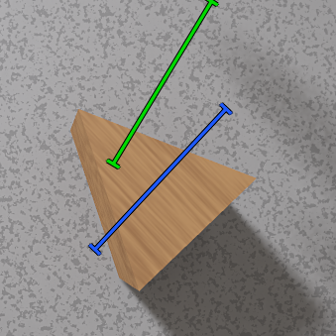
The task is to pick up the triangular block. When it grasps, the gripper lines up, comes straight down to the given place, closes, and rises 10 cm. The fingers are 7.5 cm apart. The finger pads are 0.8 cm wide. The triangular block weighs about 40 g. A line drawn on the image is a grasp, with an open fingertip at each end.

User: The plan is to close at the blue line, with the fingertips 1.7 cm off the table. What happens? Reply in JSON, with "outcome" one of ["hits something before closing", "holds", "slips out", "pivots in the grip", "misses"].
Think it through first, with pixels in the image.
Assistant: Open fingertips: (94, 249) and (226, 108)
Way in: clear.
The fingers overlap it by 2.4 cm from their tips.
Width at the pads: 3.9 cm
Once gripped, the pads press on it about 25° from head-on.
Weight: about 40 g
Center of mass: (145, 195), 0.1 cm horizontally from the middle of where it's gripped
The pads can hold that.
Answer: {"outcome": "holds"}
